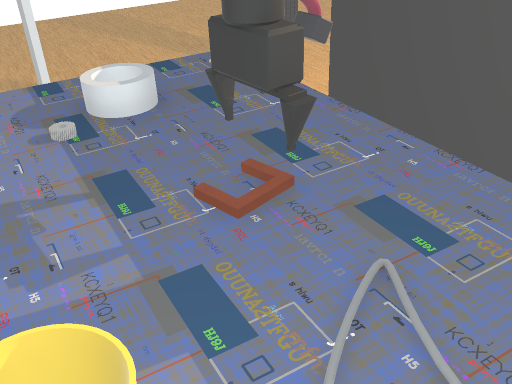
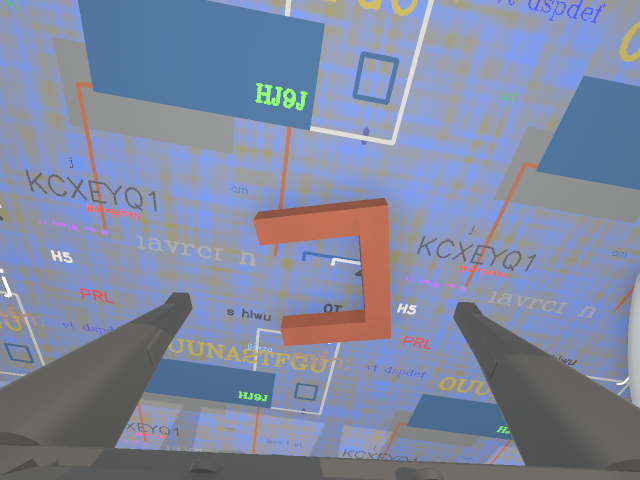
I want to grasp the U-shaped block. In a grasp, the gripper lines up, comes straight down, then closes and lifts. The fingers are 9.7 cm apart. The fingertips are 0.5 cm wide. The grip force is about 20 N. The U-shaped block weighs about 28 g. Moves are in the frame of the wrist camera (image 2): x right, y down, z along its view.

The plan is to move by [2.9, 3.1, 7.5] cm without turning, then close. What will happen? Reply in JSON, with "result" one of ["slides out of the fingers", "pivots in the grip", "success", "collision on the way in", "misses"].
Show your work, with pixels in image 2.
Open fingertips: [290, 325] and [444, 330]
Their height above the table: 0.4 cm
Way in: a finger hits the U-shaped block at [288, 336].
Answer: {"result": "collision on the way in"}

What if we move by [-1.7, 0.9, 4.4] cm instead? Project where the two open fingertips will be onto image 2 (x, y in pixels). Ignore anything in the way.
[197, 299] and [382, 306]
